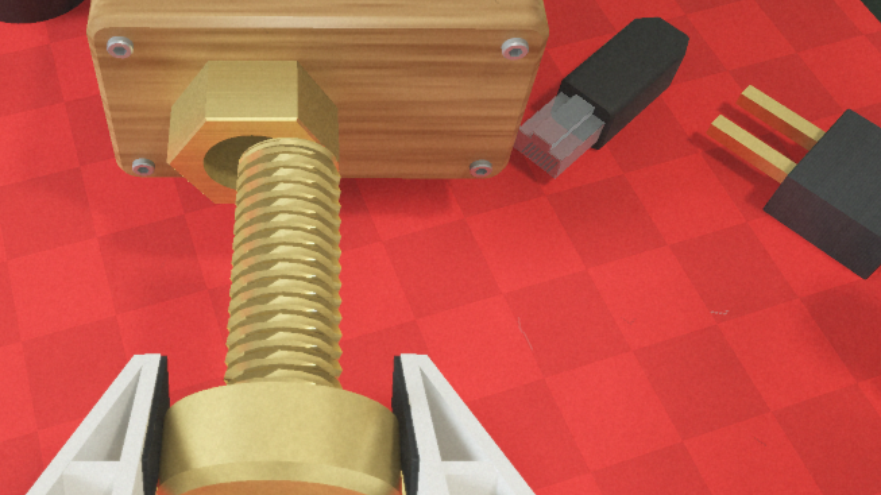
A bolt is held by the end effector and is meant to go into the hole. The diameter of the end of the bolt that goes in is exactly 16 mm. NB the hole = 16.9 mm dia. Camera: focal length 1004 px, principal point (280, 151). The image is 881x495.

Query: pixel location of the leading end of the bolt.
(288, 165)
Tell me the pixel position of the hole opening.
(253, 164)
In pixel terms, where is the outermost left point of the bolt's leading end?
(241, 163)
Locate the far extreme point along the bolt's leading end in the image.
(287, 191)
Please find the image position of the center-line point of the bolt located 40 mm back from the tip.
(281, 418)
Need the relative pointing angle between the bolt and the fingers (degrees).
31°
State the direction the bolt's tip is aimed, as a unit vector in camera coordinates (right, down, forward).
[0.03, -0.81, 0.58]
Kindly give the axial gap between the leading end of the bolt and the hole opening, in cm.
0.91 cm
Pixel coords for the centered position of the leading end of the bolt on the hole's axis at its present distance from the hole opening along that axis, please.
(251, 210)
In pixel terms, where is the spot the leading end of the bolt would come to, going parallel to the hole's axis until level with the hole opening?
(288, 117)
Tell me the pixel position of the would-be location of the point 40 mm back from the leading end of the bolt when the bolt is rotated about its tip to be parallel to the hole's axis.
(288, 418)
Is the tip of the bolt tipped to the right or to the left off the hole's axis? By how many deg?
right, 1°
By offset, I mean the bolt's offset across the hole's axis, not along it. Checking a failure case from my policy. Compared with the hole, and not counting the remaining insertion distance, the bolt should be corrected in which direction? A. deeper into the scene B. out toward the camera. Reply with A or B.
A
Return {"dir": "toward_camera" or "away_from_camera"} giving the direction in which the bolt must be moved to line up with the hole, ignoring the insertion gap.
{"dir": "away_from_camera"}
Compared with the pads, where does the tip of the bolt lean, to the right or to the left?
right
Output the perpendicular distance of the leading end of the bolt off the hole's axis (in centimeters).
1.44 cm
